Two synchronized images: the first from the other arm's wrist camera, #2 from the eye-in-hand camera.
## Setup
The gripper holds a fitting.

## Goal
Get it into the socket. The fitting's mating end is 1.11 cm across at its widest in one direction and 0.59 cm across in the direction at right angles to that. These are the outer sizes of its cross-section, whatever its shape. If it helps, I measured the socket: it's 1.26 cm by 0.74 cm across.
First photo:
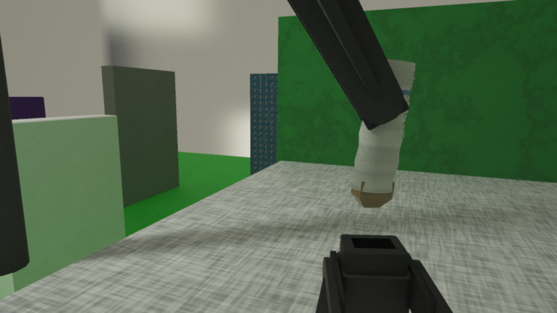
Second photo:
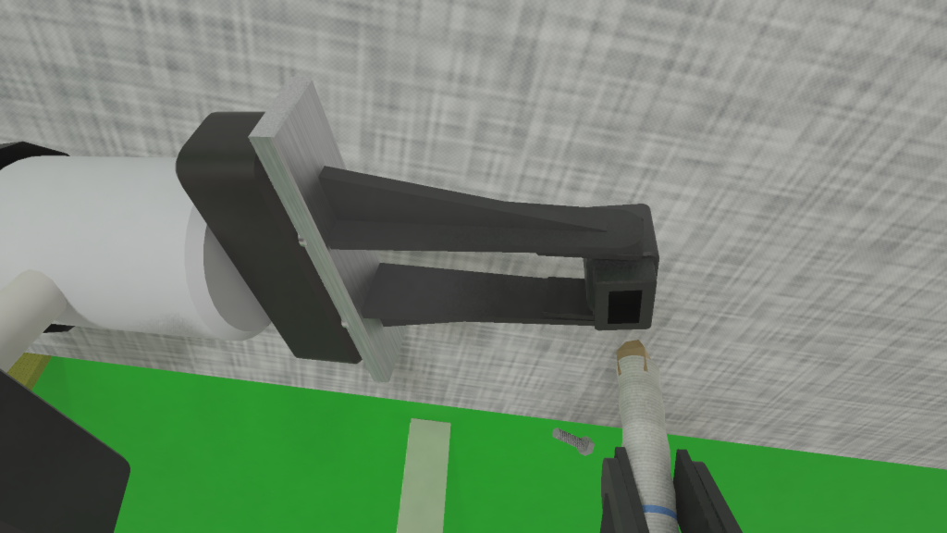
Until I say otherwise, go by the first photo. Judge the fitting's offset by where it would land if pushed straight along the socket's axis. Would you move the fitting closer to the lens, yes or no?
Yes
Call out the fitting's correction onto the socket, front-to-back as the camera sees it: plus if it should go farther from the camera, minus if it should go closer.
-1 mm
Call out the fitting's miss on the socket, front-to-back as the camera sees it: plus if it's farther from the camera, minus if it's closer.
+1 mm
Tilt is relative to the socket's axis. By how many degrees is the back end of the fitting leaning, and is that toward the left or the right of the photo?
6°, toward the right.
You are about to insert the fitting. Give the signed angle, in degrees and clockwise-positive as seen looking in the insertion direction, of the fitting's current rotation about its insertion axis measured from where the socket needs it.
-18°
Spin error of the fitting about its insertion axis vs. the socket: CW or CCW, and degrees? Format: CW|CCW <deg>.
CCW 18
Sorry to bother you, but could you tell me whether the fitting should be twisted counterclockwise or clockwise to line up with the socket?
Clockwise
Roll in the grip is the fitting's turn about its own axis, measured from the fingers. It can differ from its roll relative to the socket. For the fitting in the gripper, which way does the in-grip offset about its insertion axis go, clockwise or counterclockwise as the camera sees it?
counterclockwise
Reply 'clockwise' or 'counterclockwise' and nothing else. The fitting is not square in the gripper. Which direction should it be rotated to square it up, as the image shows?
clockwise
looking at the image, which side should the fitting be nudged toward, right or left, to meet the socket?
right
